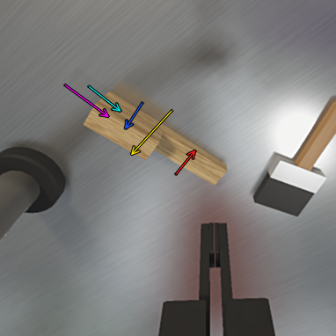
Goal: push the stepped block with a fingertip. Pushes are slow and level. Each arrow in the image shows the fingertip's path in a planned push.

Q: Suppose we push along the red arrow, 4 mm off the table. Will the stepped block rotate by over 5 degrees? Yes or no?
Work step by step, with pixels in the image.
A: The push goes from (175, 174) to (194, 151).
In the image, it goes mostly up.
The center of mass is at (148, 135). Projected to the push's height, it's at (150, 130).
The push's line passes right of the center of mass.
Pushing up, right of the center of mass, turns it counterclockwise.
Answer: Yes
